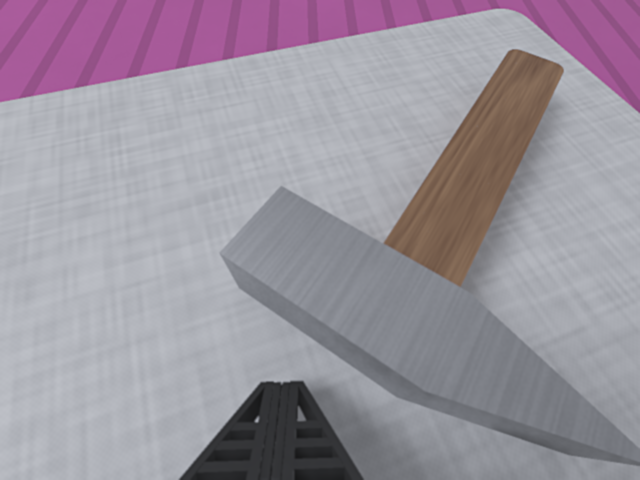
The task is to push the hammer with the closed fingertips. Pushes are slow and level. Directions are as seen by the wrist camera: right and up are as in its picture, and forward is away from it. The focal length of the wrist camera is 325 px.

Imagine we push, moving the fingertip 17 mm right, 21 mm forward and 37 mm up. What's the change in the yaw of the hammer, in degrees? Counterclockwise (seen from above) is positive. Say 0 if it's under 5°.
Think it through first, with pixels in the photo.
The push goes from (282, 390) to (334, 266).
In the photo, it goes mostly up.
The center of mass is at (385, 299). Projected to the push's height, it's at (382, 303).
The push's line passes left of the center of mass.
Pushing up, left of the center of mass, turns it clockwise.
Answer: -25
